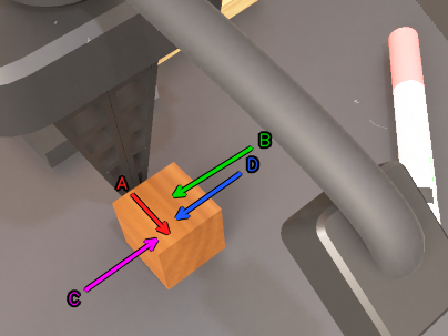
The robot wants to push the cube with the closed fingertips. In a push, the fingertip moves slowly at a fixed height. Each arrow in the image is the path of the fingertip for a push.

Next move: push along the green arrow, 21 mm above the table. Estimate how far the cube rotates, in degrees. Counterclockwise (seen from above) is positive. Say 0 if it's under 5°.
14
